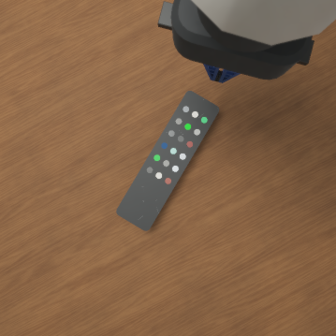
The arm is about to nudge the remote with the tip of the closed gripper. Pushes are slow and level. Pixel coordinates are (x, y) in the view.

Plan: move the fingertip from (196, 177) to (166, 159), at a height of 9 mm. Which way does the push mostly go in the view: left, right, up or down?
left

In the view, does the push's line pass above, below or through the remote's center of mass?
Through it

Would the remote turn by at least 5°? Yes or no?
No
